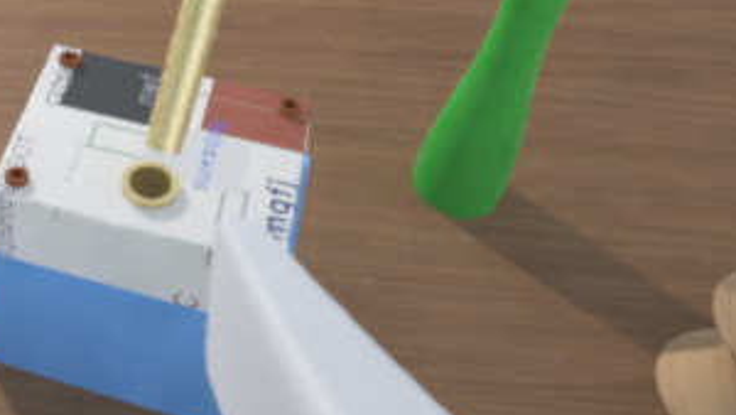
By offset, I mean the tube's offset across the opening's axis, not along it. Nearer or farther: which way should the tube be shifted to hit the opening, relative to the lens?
Farther
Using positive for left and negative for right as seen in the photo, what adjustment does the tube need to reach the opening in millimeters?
+1.9 mm
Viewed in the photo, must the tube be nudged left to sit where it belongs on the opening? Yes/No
Yes
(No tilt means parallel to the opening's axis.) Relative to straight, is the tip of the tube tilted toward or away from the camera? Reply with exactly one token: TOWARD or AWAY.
TOWARD
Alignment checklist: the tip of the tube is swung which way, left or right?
left
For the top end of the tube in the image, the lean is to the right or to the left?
right
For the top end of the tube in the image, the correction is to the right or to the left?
left
